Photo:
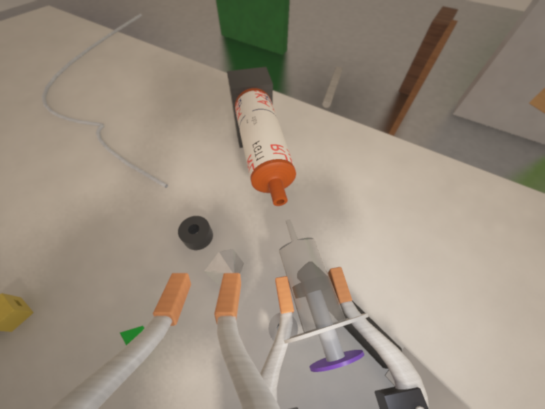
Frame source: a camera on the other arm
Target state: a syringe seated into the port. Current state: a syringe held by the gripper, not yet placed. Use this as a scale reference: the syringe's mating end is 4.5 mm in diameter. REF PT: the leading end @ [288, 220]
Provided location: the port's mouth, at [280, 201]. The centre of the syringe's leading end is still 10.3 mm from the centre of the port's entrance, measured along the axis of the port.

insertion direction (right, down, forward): [-0.21, -0.83, 0.51]
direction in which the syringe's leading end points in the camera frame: [-0.27, -0.85, 0.45]
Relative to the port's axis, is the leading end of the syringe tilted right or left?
left
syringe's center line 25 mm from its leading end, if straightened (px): [298, 255]
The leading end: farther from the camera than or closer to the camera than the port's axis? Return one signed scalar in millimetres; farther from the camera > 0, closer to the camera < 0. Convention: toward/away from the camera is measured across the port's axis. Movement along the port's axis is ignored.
9
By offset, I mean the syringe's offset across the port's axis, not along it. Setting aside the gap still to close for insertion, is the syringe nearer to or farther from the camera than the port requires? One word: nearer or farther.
farther
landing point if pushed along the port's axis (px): [284, 207]
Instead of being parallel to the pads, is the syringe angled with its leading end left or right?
left
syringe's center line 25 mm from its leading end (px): [300, 256]
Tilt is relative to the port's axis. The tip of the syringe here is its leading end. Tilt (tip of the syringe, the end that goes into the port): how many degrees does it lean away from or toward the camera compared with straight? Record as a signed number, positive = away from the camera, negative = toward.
-4.6°
